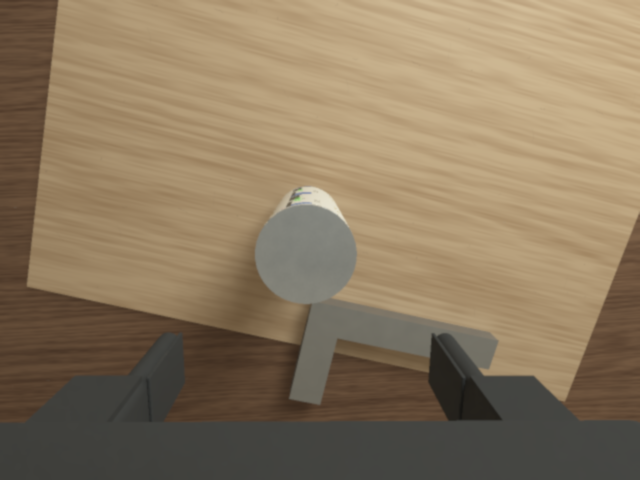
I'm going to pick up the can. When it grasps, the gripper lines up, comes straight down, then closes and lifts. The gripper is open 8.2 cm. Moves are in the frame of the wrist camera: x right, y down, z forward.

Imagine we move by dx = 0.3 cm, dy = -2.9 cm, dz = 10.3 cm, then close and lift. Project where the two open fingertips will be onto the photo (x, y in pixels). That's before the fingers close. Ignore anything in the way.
(247, 257) and (388, 258)

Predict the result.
It's held firmly, and lifts cleanly.

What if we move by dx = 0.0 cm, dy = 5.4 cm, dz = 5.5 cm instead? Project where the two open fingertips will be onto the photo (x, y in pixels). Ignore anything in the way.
(223, 440) and (398, 439)

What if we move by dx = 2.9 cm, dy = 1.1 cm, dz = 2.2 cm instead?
(277, 370) and (487, 370)

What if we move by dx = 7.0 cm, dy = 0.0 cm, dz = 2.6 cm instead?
(383, 339) and (588, 339)

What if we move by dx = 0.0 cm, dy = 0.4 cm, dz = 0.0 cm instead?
(183, 368) and (429, 368)

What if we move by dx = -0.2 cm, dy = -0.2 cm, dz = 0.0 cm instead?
(178, 351) and (424, 352)

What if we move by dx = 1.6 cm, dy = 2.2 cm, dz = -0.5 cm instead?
(229, 431) and (483, 430)

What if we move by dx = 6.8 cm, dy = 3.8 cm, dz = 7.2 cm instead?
(364, 391) and (524, 391)

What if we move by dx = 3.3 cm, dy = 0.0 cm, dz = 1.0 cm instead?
(286, 349) and (513, 349)
